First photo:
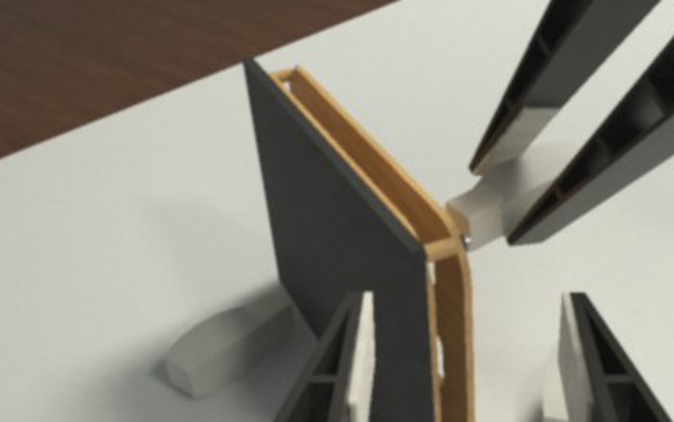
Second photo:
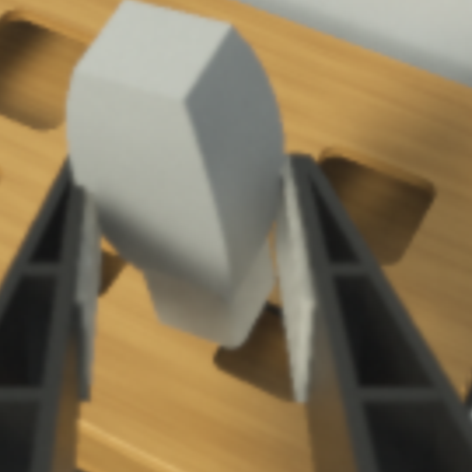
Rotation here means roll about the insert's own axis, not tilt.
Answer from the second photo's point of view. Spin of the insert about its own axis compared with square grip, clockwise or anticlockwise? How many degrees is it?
clockwise, 28 degrees
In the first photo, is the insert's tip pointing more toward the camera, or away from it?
toward
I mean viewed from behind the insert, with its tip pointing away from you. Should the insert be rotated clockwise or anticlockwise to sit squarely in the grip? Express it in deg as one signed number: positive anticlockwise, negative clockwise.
28
